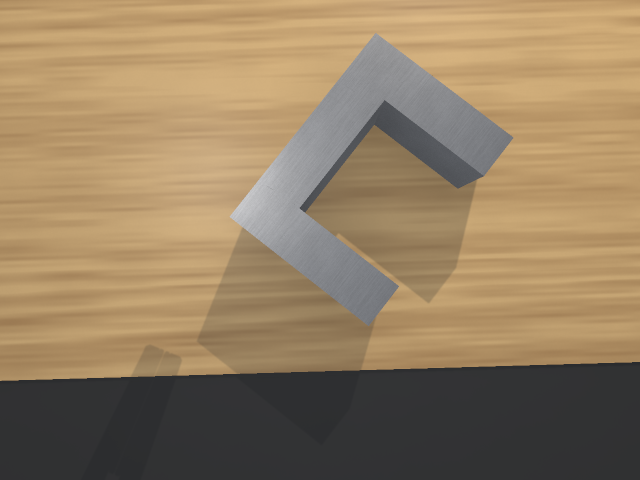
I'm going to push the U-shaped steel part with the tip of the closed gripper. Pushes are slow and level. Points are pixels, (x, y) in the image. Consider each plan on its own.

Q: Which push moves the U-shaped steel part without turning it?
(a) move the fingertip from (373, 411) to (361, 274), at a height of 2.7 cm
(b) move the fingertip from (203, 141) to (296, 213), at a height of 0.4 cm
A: (a)

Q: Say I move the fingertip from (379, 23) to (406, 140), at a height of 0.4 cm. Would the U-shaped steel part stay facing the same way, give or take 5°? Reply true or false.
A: false

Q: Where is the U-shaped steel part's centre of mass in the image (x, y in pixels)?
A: (354, 173)

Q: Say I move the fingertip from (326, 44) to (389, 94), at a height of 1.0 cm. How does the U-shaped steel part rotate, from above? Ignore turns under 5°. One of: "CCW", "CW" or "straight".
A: CW

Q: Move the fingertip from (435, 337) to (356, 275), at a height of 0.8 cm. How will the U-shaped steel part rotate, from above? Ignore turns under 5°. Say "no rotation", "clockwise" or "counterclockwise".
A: clockwise

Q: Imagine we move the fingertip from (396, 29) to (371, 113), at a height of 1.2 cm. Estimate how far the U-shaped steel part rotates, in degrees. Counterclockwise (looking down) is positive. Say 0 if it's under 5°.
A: 0

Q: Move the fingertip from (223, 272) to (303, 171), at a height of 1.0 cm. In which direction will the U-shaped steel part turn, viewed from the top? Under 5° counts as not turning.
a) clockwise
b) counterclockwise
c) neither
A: a

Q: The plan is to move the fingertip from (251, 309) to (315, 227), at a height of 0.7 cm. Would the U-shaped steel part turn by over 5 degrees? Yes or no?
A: No

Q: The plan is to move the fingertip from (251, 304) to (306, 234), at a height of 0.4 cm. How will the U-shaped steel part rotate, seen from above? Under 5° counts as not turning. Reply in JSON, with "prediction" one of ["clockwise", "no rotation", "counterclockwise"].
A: {"prediction": "no rotation"}

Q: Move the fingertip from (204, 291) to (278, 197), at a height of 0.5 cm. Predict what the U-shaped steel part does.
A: It slides, and turns clockwise by about 10° (seen from above).
